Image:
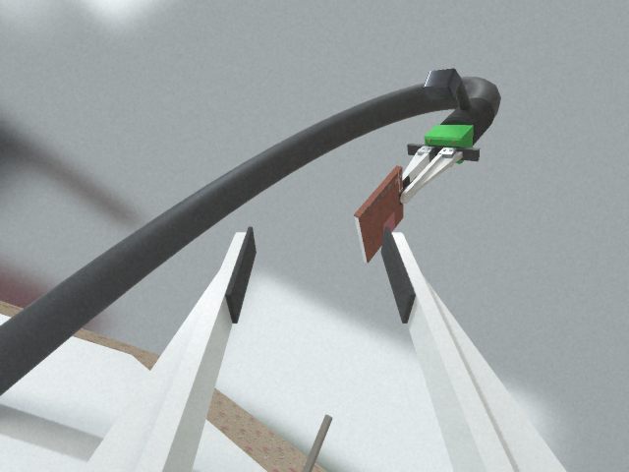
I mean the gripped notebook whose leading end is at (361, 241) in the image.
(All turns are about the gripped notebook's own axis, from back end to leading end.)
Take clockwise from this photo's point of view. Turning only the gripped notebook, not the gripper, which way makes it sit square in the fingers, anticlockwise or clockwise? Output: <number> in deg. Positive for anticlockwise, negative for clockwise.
9.0
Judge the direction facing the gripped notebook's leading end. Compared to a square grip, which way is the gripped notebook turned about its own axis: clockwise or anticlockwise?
Clockwise
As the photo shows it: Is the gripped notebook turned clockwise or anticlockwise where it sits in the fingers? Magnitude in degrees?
Clockwise, 9.0°
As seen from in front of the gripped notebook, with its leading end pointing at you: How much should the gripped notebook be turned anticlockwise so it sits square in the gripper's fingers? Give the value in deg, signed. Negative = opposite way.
9.0
